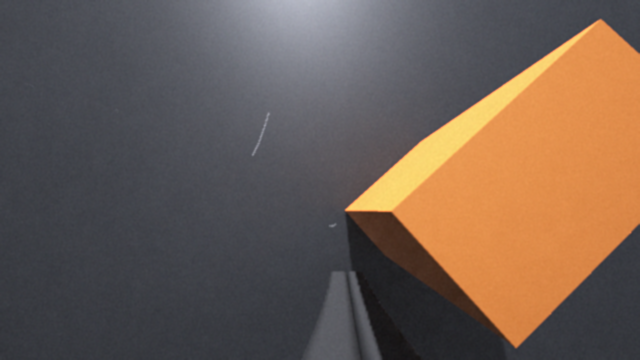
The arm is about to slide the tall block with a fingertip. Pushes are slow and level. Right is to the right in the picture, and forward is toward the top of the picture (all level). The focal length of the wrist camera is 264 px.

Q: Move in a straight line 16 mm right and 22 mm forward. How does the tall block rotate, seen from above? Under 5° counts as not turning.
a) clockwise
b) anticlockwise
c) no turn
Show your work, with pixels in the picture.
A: The push goes from (346, 287) to (385, 231).
In the picture, it goes mostly up.
The center of mass is at (443, 190). Projected to the push's height, it's at (410, 195).
The push's line passes through the center of mass.
Pushing up, through the center of mass, slides it with almost no turn.
Answer: c
